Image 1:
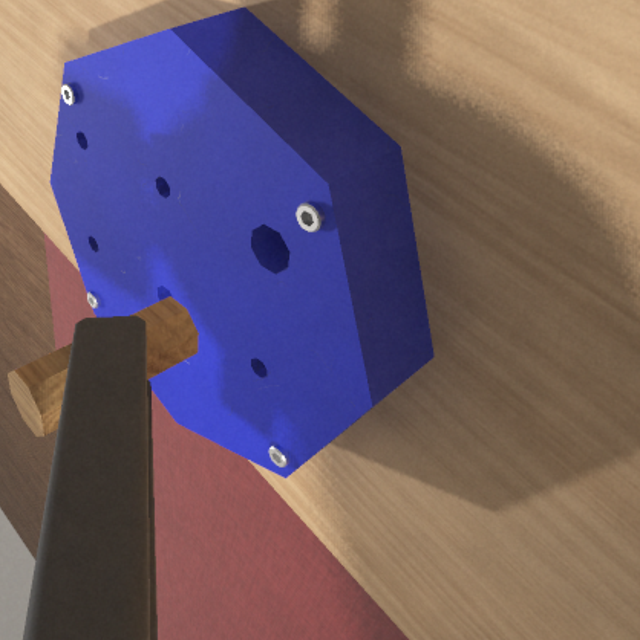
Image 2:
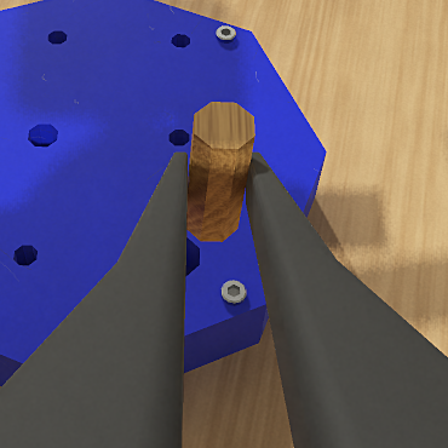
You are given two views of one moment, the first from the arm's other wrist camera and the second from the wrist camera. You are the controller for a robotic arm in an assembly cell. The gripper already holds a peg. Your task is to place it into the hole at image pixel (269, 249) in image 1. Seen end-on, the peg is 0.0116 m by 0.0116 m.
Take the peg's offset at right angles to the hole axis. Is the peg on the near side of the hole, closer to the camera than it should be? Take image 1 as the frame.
Yes

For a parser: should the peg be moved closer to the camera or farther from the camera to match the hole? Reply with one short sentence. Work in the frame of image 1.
It should be moved farther from the camera.

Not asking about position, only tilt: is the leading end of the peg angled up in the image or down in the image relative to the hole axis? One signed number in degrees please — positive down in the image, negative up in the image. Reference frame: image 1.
3
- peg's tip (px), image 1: [178, 326]
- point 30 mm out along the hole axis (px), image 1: [171, 303]
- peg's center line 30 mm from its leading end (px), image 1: [36, 398]
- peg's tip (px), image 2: [211, 218]
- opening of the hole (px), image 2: [177, 256]
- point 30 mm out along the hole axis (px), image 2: [179, 192]
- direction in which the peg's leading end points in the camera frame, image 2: [-0.11, 0.66, 0.75]
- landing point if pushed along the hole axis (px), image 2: [204, 299]
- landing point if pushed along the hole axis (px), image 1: [314, 247]
